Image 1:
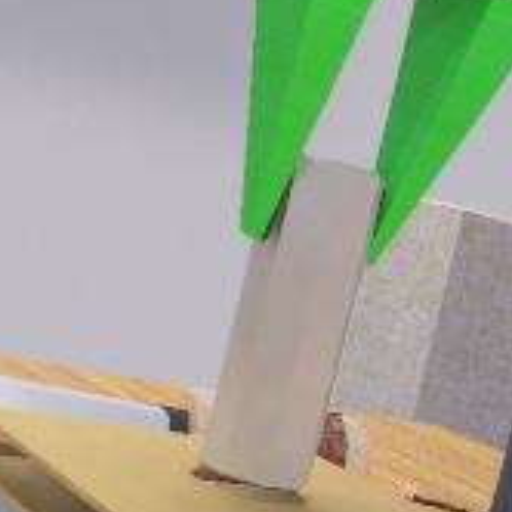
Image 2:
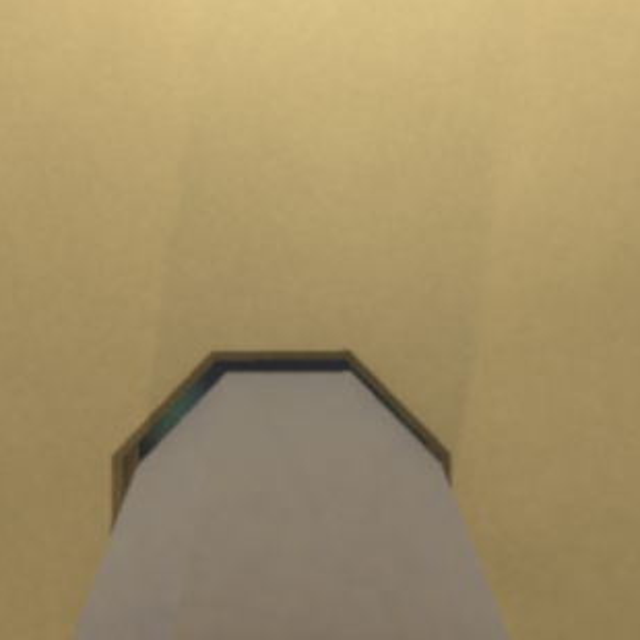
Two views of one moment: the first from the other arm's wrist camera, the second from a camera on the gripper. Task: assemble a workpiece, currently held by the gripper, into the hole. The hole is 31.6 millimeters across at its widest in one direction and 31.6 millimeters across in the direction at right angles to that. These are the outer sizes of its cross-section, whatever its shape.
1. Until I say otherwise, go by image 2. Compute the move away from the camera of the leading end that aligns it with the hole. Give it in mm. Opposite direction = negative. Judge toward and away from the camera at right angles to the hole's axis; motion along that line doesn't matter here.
0.7
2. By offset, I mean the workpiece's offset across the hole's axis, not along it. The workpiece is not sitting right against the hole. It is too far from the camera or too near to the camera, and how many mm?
Too near to the camera, by 0.7 mm.
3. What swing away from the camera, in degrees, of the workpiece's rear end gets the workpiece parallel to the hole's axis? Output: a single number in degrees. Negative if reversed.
0
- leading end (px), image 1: (252, 476)
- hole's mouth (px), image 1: (249, 484)
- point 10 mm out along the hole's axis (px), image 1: (258, 449)
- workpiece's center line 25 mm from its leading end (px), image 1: (275, 387)
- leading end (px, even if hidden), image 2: (289, 528)
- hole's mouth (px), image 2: (281, 528)
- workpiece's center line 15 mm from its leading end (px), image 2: (289, 579)
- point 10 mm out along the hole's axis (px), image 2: (280, 560)
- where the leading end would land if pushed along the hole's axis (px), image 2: (289, 520)
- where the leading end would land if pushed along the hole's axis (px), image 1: (250, 484)
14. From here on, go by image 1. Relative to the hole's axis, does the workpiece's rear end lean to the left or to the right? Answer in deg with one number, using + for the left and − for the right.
0
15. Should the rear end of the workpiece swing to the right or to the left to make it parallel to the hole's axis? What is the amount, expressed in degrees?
0°
